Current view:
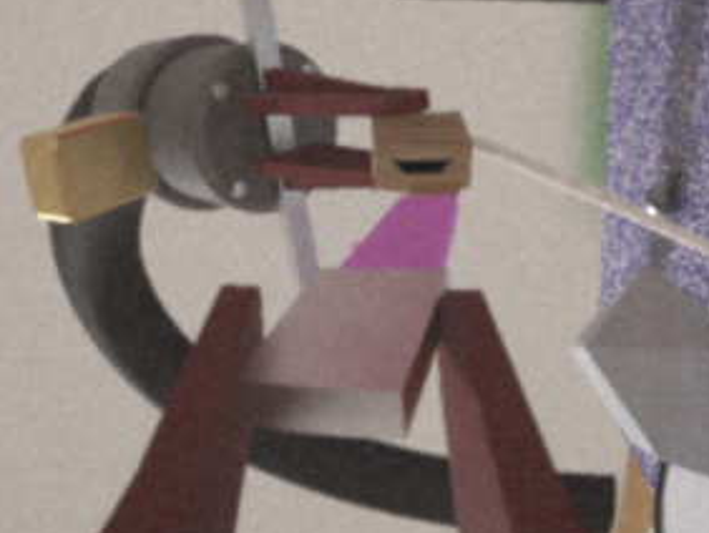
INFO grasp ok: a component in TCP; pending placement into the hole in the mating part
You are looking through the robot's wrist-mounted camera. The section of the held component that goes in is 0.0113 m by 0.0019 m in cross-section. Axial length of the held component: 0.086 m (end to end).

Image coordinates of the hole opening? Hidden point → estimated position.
(422, 166)
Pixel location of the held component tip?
(439, 185)
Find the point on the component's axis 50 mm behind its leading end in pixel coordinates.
(388, 281)
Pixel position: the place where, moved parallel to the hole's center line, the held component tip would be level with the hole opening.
(430, 147)
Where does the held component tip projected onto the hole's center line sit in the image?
(431, 206)
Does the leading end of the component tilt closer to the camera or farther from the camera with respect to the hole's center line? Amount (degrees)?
farther, 10.5°
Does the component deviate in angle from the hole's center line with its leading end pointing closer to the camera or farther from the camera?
farther
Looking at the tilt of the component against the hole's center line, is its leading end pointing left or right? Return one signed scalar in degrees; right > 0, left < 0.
13.5
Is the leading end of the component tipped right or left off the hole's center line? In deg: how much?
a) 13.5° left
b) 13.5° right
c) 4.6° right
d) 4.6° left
b
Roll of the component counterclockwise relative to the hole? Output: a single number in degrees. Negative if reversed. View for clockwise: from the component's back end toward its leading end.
6.3
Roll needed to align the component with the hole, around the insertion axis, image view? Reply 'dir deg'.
cw 6.3
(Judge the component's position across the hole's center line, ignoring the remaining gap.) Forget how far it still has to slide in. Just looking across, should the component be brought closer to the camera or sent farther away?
farther away
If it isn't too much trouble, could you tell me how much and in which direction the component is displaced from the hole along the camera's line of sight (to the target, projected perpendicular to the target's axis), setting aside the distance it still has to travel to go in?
5 mm toward the camera
